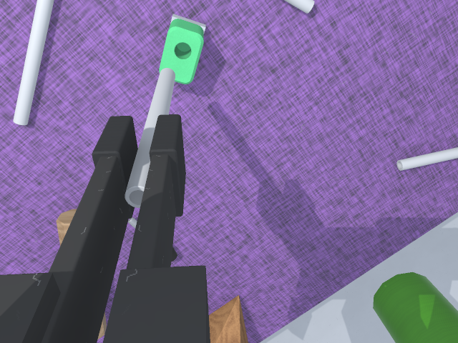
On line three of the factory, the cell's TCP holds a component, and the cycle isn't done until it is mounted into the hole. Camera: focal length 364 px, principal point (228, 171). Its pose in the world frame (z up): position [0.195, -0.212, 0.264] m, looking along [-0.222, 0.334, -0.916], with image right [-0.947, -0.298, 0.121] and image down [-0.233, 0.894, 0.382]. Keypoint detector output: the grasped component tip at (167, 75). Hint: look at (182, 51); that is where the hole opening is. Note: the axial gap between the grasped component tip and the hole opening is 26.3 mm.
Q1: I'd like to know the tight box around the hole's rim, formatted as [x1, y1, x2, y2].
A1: [174, 42, 191, 59]
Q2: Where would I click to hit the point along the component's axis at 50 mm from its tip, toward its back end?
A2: (158, 113)
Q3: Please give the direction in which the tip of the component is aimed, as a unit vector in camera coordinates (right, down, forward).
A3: [-0.06, -0.56, 0.83]
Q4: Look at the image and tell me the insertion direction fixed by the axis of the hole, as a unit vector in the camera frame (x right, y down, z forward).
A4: [-0.06, -0.56, 0.83]
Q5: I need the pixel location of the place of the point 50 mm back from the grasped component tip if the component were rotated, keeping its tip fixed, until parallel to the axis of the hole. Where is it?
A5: (158, 113)
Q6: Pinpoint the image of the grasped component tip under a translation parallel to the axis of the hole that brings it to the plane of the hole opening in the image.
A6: (171, 61)
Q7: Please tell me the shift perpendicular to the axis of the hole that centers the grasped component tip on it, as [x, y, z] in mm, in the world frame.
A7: [-5.5, -7.9, 1.7]
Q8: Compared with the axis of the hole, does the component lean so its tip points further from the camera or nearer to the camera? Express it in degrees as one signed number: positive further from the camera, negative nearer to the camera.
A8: 0
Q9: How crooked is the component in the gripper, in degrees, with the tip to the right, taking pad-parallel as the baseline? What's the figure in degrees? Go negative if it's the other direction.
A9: 0
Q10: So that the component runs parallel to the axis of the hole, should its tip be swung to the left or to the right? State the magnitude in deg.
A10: 0°
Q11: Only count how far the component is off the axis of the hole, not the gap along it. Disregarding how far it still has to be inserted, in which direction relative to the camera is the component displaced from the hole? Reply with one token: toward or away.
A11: away
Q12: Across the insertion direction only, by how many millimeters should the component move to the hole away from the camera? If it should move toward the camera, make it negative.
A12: -8 mm
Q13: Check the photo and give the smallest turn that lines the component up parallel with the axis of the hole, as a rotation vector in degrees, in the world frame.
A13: [0, 0, 0]
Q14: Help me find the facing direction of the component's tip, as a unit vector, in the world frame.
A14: [0.00, -0.21, -0.98]
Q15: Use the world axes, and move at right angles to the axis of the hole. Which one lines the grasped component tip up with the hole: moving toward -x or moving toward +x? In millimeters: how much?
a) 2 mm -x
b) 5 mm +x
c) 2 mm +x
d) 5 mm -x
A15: d
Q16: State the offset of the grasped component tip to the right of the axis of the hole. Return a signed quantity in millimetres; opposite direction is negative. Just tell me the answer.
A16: -6
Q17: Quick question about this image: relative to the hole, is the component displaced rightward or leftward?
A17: It's displaced leftward.
